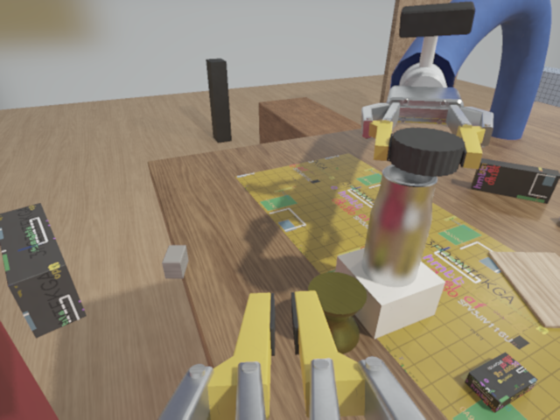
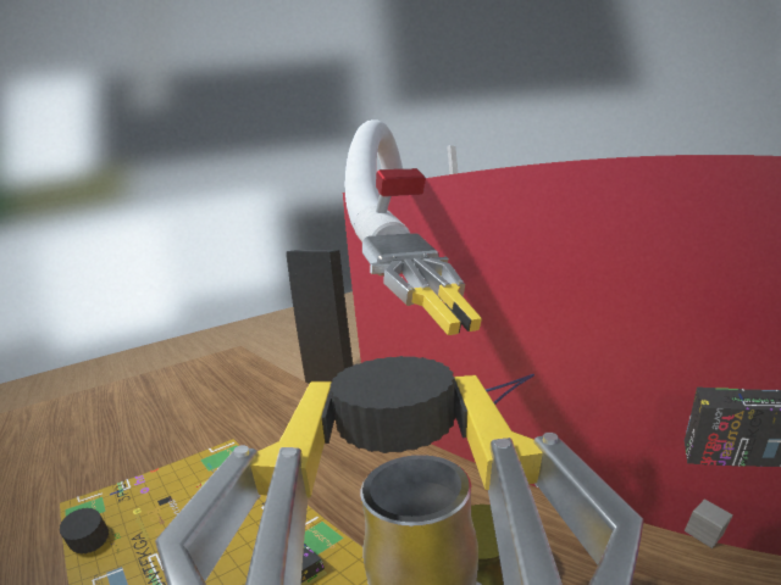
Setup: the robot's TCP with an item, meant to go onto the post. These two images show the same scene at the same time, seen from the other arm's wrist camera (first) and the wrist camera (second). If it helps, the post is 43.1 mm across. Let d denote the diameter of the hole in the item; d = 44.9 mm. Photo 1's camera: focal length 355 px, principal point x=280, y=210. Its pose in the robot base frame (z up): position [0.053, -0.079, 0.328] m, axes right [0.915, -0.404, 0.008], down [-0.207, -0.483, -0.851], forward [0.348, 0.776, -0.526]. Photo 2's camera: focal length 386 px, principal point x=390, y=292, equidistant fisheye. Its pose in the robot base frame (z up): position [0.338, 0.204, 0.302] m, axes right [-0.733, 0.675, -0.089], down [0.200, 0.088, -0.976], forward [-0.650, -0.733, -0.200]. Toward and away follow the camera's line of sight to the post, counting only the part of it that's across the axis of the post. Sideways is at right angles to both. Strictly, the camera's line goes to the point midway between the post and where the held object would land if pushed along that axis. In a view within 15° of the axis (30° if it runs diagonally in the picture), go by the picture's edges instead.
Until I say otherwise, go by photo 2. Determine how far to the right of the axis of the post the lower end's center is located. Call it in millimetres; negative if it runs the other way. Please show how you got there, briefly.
Lower end at x=395, y=419, post at x=415, y=485
Gap along the axis ≈ 19.7 mm
Pushed straight on, it lands at x=399, y=457
Its miss has a component of 13.4 px to the left
Scale that way ≈ 2.45 px/mm
Offset = 13.4 / 2.45 = 5.5 mm
=> -5.5
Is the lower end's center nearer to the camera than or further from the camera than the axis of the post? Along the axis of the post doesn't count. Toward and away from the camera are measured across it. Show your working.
Photo 2: lower end at x=395, y=419, post at x=415, y=485
Photo 1: lower end at x=422, y=162, post at x=409, y=174
Let g be the gap along the axis, d the offset away from photo 2's camera, and s the offset to the right in photo 2
s ≈ -5.5 mm
In photo 2 it looks 28.0 mm out along the axis: 0.76 g + 0.65 d + 0.01 s = 28.0
In photo 1 it looks 10.0 mm out along the axis: 0.91 g - 0.41 d - 0.03 s = 10.0
Solving: g = 19.8 mm, d = 20.0 mm
=> further
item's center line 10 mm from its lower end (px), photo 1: x=425, y=149
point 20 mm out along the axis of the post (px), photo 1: x=414, y=151
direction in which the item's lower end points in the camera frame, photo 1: [-0.01, 0.85, 0.53]
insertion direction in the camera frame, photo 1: [-0.01, 0.85, 0.53]
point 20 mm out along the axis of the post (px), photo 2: x=412, y=444
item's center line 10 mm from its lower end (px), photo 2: x=393, y=397
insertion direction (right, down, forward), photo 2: [0.09, 0.98, 0.20]
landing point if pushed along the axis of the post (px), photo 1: x=416, y=185
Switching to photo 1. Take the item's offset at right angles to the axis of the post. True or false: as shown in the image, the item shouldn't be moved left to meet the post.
False
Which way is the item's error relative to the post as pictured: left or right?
Right
